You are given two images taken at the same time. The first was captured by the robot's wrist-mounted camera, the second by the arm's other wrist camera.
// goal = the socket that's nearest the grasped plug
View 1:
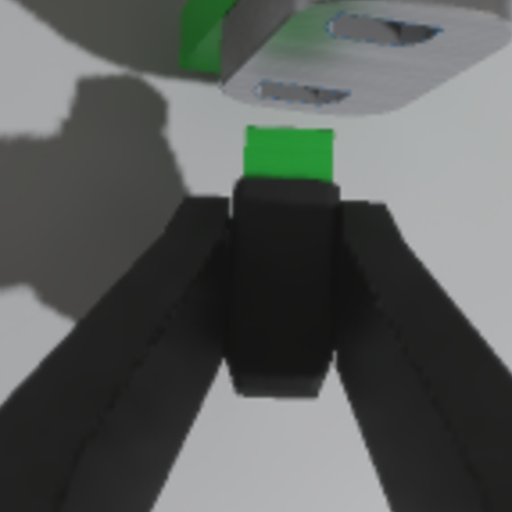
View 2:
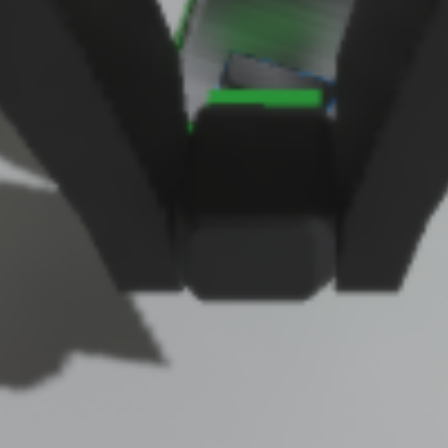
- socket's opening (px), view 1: [298, 94]
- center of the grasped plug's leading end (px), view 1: [289, 136]
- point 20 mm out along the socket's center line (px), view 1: [294, 205]
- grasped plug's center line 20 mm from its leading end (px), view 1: [283, 245]
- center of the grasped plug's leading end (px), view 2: [265, 119]
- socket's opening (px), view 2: [275, 96]
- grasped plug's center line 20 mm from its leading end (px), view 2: [260, 174]
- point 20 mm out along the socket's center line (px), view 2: [273, 165]
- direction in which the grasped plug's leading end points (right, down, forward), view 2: [0.00, -0.39, 0.92]
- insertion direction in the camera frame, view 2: [-0.01, -0.50, 0.86]
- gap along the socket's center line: 8 mm
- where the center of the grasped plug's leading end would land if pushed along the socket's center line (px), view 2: [265, 94]
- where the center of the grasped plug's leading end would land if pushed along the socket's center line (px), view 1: [291, 93]
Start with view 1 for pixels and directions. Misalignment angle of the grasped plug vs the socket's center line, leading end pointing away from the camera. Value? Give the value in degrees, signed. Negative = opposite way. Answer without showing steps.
7
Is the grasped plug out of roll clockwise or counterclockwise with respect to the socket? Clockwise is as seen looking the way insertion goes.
counterclockwise
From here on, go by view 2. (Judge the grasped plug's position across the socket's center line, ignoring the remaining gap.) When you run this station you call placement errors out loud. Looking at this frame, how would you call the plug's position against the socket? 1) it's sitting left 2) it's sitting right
1
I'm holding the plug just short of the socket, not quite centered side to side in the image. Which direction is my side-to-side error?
Leftward.
